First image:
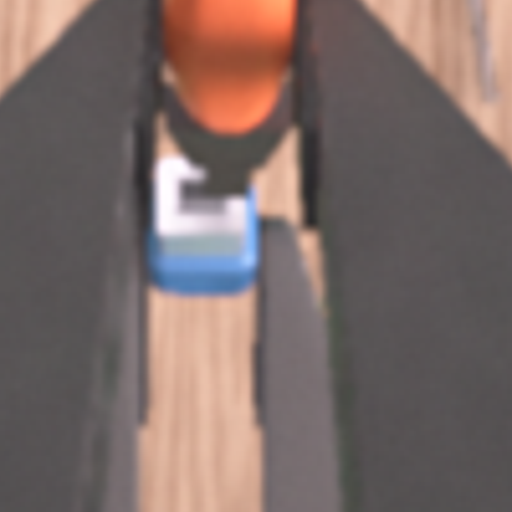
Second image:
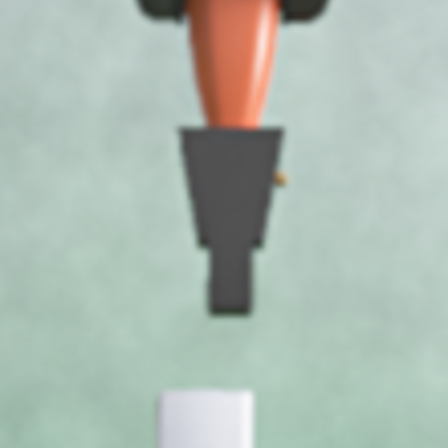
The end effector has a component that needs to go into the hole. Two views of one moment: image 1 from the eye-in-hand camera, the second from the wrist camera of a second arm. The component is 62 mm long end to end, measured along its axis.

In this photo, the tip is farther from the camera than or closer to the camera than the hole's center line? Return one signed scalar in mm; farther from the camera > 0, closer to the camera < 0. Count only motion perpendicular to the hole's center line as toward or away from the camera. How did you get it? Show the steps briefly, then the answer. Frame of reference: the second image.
The second image: tip at (230, 313), hole at (204, 401)
The first image: tip at (226, 184), hole at (202, 195)
Let g be the gap along the axis, d the offset away from the second image's camera, and s the offset to the right in the second image
s ≈ 2.9 mm
In the second image it looks 10.3 mm out along the axis: 0.97 g - 0.24 d = 10.3
In the first image it looks 1.3 mm out along the axis: 0.32 g + 0.95 d - 0.03 s = 1.3
Solving: g = 10.1 mm, d = -2.0 mm
Answer: -2.0
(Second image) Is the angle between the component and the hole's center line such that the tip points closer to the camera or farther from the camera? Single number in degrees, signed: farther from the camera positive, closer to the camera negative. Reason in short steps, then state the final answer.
Tip at (230, 313)
30 mm back along its center line: (231, 80)
If it were straight, that would be at (233, 78)
The difference has a component of 2.8 px farther from the camera
At about 4.13 px/mm, that's 2.8 / 4.13 = 0.7 mm
Its tail end leans asin(0.7 / 30) = 1° that way, so its tip points closer to the camera
Answer: -1
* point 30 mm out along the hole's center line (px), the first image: (201, 102)
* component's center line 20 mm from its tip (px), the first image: (227, 116)
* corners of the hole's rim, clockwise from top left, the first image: (176, 176), (228, 176), (228, 215), (175, 215)
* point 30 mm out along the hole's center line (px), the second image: (208, 161)
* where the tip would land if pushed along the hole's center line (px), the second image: (229, 397)
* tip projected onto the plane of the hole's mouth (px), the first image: (225, 211)
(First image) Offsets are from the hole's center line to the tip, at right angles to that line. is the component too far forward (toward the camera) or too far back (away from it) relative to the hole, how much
too far forward, 1.9 mm
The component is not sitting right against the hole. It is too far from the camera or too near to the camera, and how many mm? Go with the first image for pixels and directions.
Too near to the camera, by 1.9 mm.
